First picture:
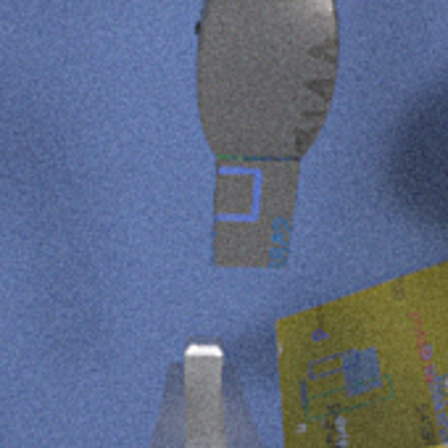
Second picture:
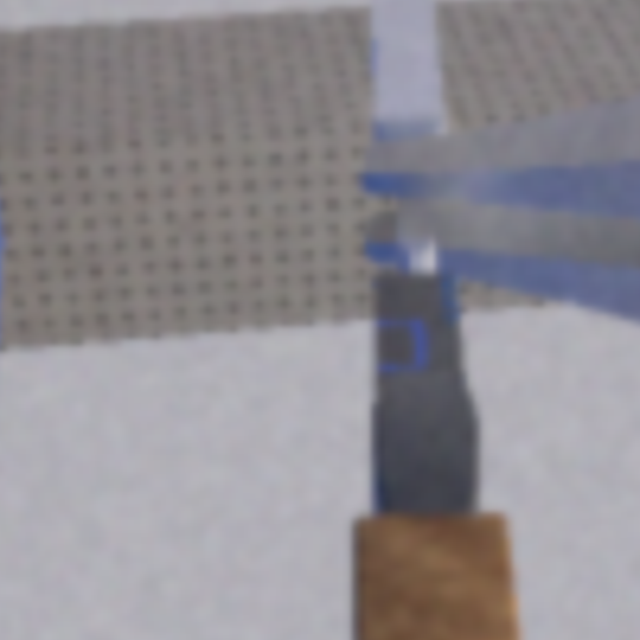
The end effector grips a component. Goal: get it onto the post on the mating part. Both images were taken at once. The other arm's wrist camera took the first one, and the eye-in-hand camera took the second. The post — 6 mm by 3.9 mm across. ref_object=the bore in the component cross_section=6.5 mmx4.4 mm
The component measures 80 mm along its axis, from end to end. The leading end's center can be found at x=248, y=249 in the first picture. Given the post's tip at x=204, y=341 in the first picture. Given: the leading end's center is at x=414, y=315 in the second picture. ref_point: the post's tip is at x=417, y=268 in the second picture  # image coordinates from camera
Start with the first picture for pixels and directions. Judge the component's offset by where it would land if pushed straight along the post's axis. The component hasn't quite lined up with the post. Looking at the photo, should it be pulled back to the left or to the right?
It should be pulled back to the left.

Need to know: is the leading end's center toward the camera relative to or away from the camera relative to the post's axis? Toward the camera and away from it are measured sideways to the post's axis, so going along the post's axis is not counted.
Away

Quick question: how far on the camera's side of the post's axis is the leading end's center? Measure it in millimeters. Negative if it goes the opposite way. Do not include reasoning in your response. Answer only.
-1
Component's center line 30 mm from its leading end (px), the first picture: x=265, y=53
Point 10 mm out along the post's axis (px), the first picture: x=205, y=297
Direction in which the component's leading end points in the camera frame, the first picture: [0.01, 0.72, 0.69]
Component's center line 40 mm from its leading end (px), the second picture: x=430, y=578
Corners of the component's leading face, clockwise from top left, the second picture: x=372, y=271, x=456, y=269, x=455, y=358, x=374, y=360
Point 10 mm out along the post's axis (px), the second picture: x=420, y=318
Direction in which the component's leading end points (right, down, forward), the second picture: [-0.04, -0.66, 0.75]
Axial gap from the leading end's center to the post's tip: 19 mm
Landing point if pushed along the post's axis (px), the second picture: x=409, y=219
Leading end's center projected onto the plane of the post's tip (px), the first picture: x=241, y=338
